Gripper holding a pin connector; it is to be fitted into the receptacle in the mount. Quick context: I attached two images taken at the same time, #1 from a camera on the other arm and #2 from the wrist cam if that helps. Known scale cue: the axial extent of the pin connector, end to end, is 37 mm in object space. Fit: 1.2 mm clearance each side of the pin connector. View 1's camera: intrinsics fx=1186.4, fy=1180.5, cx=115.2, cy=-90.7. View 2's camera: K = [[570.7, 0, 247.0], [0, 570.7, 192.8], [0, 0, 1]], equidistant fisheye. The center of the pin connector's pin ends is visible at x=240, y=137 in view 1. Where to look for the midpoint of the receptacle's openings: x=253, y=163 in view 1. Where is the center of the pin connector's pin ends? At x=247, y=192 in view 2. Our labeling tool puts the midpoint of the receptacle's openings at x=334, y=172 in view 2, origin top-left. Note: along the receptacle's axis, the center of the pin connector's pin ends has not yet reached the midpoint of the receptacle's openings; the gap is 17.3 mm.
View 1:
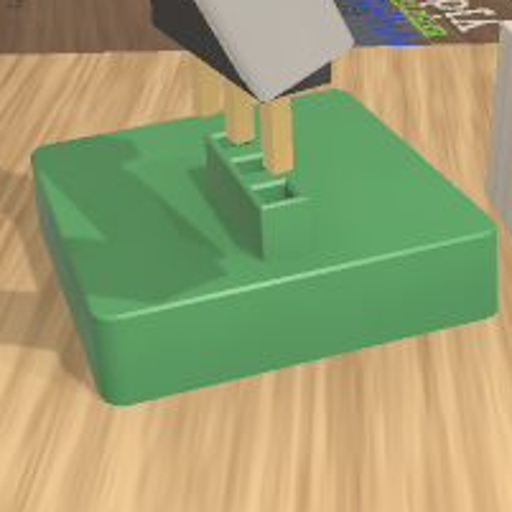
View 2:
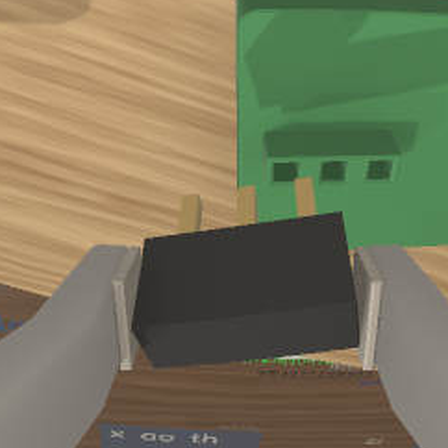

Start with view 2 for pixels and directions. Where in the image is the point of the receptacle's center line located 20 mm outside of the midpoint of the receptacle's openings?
x=348, y=229
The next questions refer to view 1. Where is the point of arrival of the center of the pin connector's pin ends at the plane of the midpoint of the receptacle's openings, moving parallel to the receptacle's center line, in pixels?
x=247, y=227
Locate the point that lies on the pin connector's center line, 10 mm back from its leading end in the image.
x=237, y=85
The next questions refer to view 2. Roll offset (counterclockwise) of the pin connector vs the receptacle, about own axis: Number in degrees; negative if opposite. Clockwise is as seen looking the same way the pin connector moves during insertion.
11.2
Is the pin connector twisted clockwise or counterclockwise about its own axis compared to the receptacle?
counterclockwise
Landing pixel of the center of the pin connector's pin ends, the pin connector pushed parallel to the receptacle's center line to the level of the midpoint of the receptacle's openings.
x=244, y=144
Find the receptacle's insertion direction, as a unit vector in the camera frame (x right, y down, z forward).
[-0.05, -0.65, 0.76]
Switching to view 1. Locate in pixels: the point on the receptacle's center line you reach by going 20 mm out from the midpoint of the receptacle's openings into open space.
x=245, y=68
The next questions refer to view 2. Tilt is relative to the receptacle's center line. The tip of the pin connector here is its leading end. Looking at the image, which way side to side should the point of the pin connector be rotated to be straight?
Left
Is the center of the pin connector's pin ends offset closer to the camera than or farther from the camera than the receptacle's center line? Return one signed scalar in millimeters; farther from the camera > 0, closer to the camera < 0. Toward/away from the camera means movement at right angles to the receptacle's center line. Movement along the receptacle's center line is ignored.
-13
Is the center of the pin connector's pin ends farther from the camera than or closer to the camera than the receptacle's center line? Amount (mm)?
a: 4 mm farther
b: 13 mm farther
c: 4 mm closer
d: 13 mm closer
d
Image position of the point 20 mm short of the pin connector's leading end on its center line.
x=247, y=263
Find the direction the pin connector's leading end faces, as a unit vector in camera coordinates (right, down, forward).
[0.00, -0.66, 0.75]
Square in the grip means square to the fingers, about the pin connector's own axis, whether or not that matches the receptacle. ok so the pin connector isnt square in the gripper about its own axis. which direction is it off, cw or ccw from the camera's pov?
ccw
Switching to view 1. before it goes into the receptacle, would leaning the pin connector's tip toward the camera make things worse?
no
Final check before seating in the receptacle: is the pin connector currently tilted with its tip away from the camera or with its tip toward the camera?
It is tilted with its tip 2.4° away from the camera.
